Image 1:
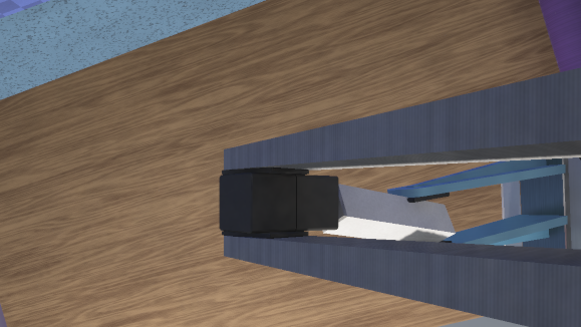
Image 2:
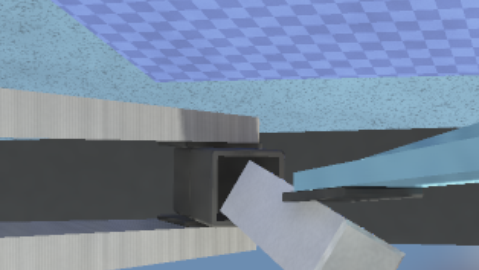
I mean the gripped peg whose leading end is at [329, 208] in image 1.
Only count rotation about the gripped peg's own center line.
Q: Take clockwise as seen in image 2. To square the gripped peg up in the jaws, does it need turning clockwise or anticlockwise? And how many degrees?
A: 29° anticlockwise
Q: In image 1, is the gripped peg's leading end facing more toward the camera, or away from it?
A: Toward
